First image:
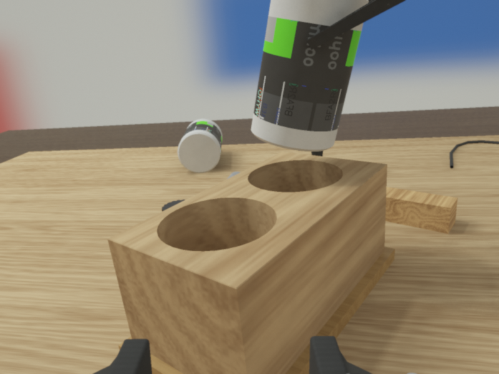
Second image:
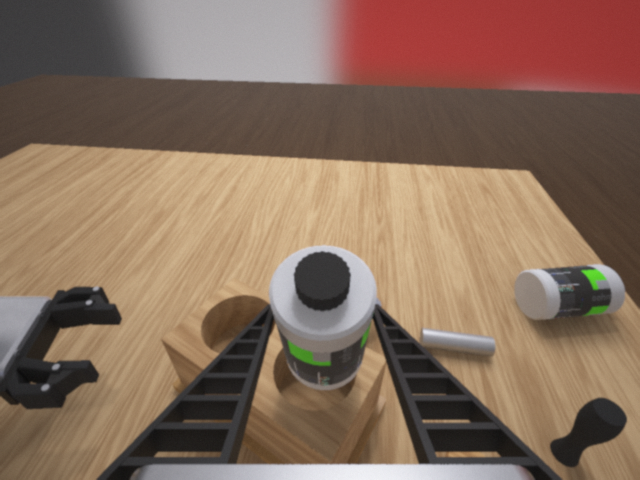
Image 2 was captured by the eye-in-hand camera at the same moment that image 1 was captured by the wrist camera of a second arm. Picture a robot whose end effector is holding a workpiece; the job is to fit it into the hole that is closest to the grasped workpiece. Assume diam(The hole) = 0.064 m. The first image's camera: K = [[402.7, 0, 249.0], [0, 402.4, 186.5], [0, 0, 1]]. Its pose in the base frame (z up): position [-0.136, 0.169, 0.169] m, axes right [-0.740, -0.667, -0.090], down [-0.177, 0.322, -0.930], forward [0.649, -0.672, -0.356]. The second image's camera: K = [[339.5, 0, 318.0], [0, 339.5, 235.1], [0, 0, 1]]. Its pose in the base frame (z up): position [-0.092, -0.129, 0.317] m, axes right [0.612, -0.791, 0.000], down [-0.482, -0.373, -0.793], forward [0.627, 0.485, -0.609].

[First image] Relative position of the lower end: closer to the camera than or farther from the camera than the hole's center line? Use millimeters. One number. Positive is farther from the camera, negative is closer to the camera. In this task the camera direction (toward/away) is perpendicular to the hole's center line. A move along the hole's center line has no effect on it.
7
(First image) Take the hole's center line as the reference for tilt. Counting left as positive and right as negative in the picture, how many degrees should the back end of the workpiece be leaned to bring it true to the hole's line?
14°
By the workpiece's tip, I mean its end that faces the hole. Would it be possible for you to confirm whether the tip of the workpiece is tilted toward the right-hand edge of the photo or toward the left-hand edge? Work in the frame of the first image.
It is tilted toward the left-hand edge.
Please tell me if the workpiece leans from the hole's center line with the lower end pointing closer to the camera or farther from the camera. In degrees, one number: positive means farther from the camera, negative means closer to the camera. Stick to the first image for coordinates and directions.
1
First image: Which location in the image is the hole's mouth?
(294, 174)
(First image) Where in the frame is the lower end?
(291, 138)
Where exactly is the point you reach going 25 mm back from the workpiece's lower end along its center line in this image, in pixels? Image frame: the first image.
(299, 101)
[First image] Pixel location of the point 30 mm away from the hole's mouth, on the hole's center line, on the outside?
(292, 131)
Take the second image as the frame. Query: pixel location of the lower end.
(324, 349)
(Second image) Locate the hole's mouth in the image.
(314, 368)
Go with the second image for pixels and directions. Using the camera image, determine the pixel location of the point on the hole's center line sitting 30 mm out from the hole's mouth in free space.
(314, 344)
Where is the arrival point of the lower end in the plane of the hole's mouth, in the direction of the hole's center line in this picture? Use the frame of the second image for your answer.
(324, 367)
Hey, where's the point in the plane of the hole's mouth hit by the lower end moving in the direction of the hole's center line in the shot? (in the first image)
(293, 171)
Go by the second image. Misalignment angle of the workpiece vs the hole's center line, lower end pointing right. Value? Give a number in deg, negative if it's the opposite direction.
1
